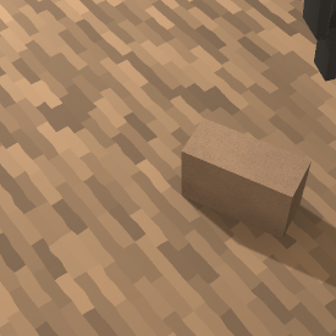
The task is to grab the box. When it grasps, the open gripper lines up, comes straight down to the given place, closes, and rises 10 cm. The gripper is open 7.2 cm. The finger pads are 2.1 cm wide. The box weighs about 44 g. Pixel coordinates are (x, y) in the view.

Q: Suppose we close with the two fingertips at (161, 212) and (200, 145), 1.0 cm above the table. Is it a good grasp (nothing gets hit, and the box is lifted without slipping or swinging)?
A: Yes.
